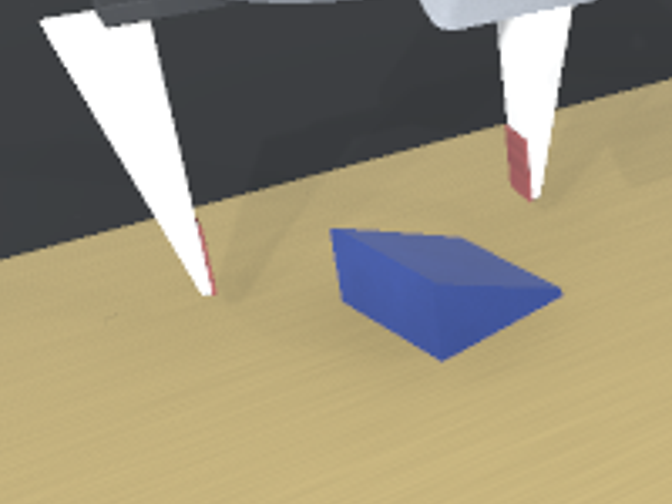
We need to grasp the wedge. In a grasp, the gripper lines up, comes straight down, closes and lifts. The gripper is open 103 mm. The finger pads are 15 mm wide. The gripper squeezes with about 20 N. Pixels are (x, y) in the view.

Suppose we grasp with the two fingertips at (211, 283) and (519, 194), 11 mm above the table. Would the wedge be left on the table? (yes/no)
yes
